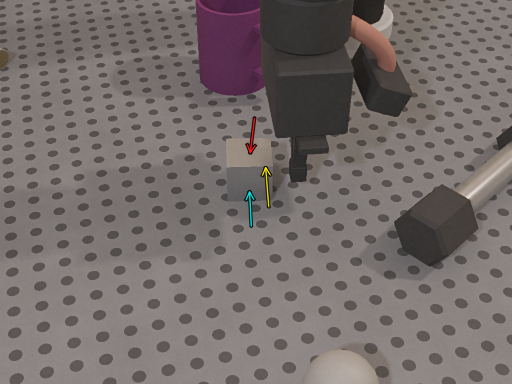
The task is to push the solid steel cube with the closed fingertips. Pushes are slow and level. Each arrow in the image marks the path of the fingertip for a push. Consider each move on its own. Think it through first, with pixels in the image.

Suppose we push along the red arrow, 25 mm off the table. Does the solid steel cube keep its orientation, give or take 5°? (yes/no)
Center of mass: (249, 169)
Path: (254, 117) to (250, 152)
The line of the push goes through the center of mass.
That leaves almost no lever to turn it.
Answer: yes

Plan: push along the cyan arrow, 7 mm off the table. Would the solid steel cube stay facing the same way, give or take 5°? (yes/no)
Center of mass: (249, 169)
Path: (251, 226) to (249, 191)
The line of the push goes through the center of mass.
That leaves almost no lever to turn it.
Answer: yes
